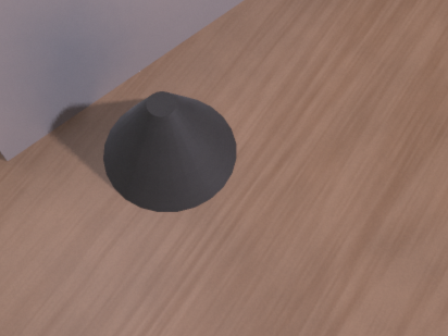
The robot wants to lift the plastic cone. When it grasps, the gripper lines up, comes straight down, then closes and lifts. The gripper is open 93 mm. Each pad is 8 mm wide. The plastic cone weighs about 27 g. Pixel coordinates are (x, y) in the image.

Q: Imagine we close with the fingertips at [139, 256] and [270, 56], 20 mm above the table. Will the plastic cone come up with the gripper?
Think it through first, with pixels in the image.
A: Way in: clear.
Between the pads: nothing. They close 2 mm to the side of it.
Answer: No.
